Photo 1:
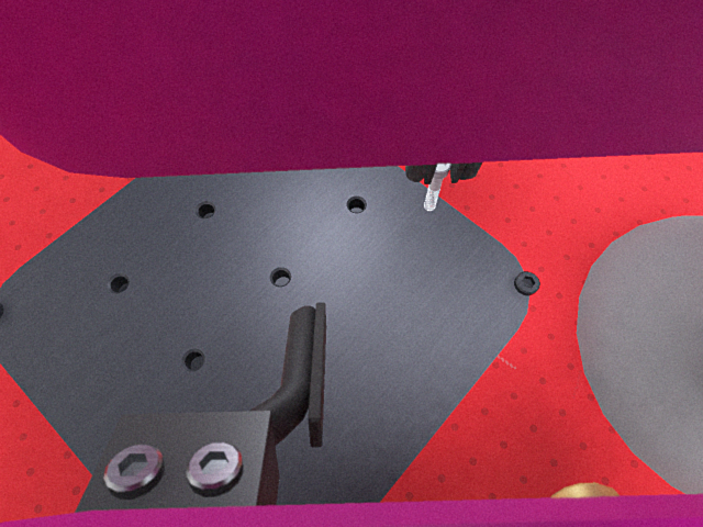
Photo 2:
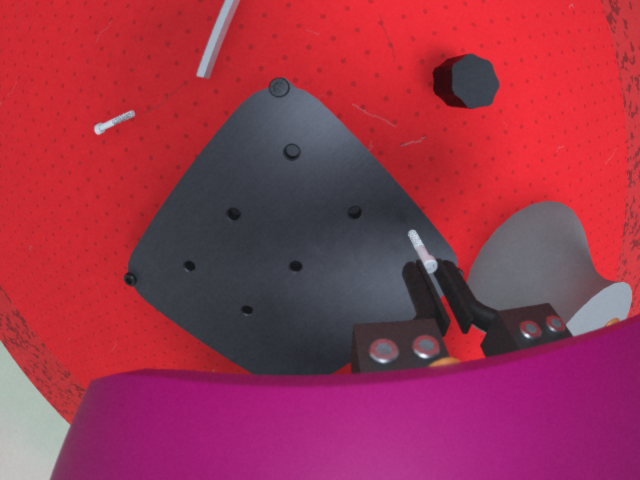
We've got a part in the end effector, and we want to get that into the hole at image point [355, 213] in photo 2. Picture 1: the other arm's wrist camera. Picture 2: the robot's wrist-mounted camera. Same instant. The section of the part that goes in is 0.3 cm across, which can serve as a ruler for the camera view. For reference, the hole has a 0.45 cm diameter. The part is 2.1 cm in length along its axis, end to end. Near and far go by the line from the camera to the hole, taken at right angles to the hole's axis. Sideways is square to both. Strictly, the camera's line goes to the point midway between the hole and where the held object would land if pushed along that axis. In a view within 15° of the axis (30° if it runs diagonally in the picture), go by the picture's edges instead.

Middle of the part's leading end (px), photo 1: [429, 206]
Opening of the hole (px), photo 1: [356, 204]
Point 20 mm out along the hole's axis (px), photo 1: [358, 162]
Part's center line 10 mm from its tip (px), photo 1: [434, 187]
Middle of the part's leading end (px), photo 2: [412, 233]
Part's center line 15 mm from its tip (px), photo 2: [424, 256]
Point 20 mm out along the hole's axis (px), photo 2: [364, 239]
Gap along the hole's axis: 6.0 mm
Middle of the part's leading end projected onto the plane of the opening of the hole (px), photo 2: [407, 226]
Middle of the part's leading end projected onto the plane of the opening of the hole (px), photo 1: [426, 217]

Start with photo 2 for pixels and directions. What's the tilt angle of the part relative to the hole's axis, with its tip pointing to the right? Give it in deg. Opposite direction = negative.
3.1

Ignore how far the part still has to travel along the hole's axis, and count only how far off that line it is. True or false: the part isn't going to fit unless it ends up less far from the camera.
True

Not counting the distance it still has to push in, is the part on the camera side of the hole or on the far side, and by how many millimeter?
On the far side, 14.1 mm.

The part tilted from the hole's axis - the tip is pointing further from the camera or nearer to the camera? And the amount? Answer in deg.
Nearer, 1.0 deg
